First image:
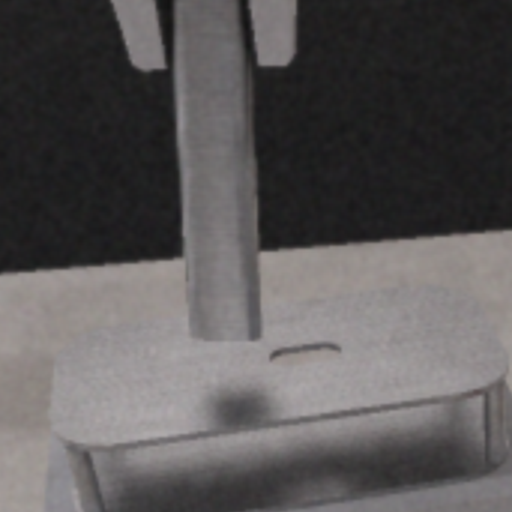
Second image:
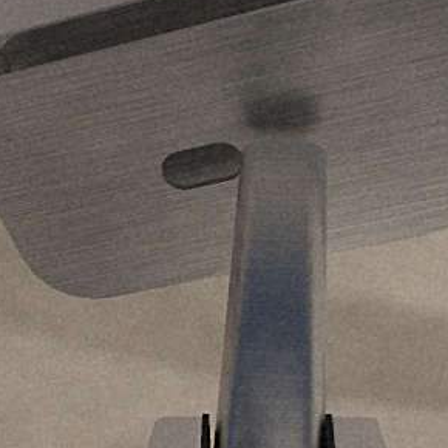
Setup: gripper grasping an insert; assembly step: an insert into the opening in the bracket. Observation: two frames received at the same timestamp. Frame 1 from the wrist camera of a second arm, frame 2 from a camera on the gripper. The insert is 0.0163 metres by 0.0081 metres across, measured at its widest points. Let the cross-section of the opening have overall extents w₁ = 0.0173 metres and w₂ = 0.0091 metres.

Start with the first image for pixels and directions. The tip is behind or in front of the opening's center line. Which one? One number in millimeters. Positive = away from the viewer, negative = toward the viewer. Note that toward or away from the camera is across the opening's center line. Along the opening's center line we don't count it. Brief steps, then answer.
The first image: tip at (226, 336), opening at (305, 354)
The second image: tip at (283, 158), opening at (202, 166)
Let g be the gap along the axis, d the offset away from the first image's camera, and s the offset to the right in the first image
s ≈ -17.4 mm
In the first image it looks 5.8 mm out along the axis: 0.88 g + 0.48 d + 0.02 s = 5.8
In the second image it looks -3.2 mm out along the axis: 0.52 g + 0.81 d + 0.28 s = -3.2
Solving: g = 9.0 mm, d = -3.7 mm
Final answer: -3.7

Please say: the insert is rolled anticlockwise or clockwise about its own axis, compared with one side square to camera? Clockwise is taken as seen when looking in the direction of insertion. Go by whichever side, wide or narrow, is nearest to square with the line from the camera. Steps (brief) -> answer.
Across its tip, its midline runs from (190, 335) to (261, 337)
Square to the camera, that would run from (190, 337) to (261, 335)
So it's rolled about 12° clockwise
Final answer: clockwise

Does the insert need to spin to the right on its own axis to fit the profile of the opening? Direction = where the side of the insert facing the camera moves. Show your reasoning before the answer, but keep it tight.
Across its tip, its midline runs from (190, 335) to (261, 337)
Matched to the opening, that would run from (190, 337) to (261, 335)
So it's rolled about 14° to the left
Final answer: yes

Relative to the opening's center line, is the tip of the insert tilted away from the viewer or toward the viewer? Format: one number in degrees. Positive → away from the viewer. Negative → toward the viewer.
-11

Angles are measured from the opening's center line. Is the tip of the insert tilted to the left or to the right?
The tip is tilted to the left.

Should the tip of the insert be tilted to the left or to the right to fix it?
The tip should be tilted to the right.
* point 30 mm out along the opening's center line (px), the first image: (290, 233)
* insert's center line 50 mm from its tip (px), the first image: (213, 101)
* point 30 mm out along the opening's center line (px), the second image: (194, 255)
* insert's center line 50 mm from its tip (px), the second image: (272, 384)
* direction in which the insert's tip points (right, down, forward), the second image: [0.06, -0.82, 0.58]
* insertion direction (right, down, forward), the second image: [0.00, -0.67, 0.74]
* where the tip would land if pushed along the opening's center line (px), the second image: (282, 134)
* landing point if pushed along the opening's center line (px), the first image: (231, 370)

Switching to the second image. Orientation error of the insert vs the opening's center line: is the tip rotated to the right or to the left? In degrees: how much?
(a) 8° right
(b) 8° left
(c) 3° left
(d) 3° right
d

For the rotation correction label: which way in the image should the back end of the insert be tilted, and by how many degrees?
Right, 3°
